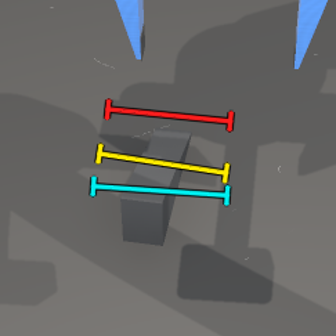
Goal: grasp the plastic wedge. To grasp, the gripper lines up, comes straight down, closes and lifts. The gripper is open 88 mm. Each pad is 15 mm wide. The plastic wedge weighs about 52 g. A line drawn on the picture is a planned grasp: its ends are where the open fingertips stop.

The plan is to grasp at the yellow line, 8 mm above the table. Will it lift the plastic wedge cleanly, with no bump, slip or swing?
Yes
